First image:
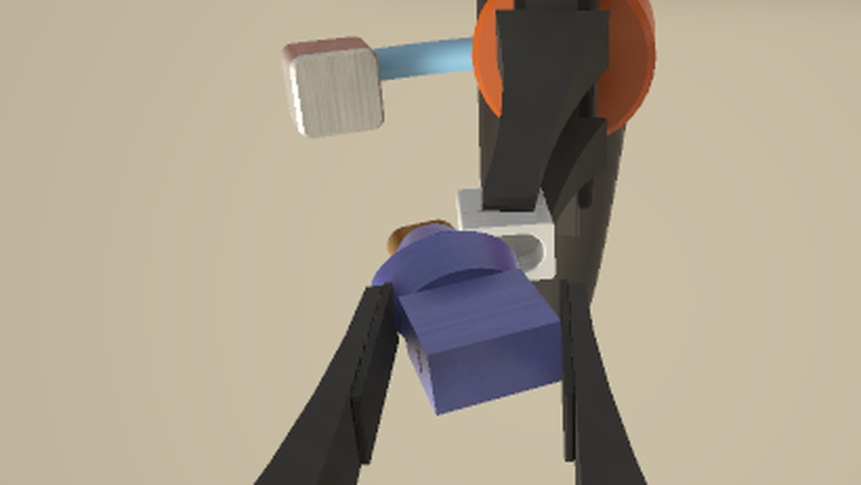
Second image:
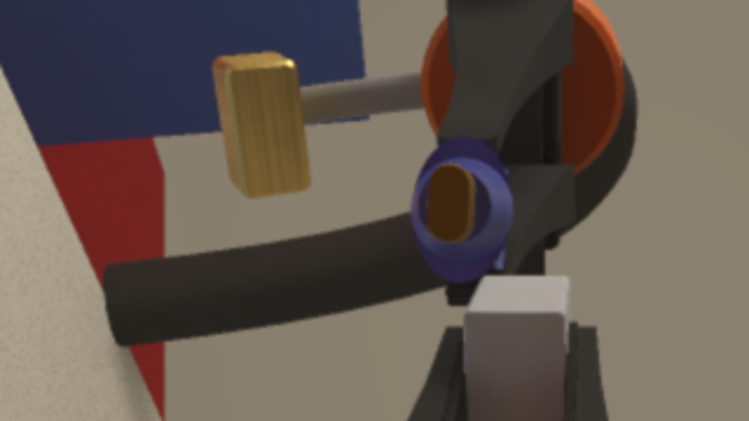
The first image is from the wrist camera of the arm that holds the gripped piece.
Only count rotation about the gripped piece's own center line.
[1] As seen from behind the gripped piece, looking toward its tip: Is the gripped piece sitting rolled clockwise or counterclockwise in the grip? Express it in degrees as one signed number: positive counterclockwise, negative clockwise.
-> 3
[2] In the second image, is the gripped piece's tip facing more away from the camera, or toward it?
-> toward
